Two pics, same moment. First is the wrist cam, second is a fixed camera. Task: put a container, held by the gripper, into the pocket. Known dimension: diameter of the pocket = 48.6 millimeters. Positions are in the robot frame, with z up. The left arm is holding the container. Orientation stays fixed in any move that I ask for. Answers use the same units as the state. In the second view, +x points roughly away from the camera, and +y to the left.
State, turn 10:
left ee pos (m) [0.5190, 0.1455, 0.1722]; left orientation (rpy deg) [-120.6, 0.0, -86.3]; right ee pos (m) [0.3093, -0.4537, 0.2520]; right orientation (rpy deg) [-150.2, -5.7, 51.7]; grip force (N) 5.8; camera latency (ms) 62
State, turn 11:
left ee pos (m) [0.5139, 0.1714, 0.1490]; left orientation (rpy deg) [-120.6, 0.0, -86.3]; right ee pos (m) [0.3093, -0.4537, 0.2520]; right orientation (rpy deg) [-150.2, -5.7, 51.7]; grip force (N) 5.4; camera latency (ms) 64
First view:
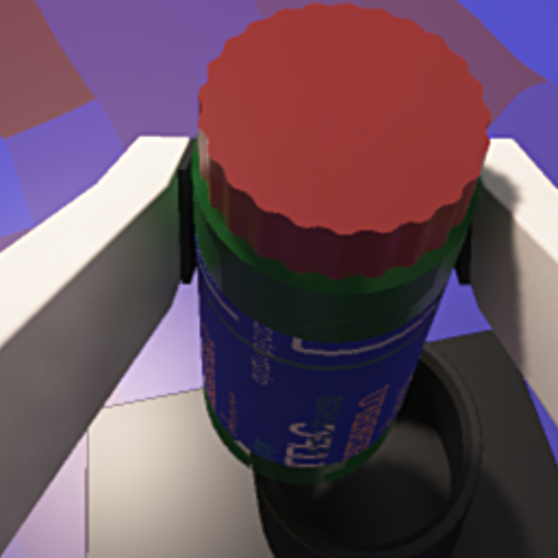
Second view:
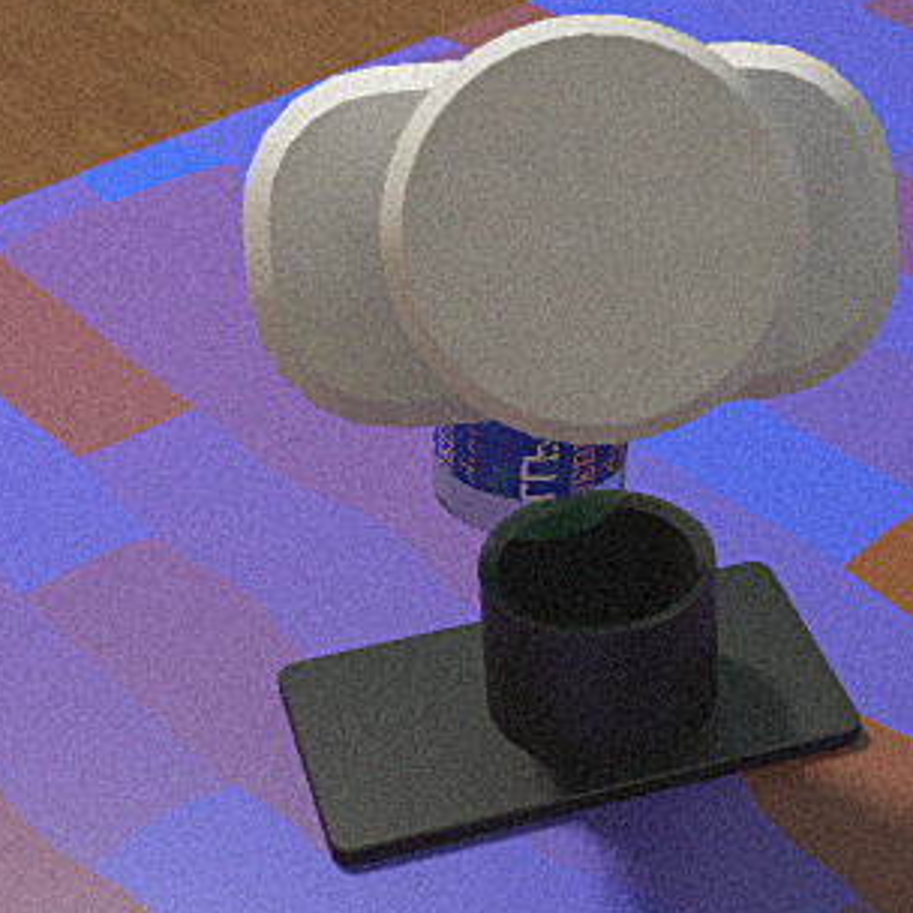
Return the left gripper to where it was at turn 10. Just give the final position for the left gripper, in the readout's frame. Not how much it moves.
[0.5190, 0.1455, 0.1722]
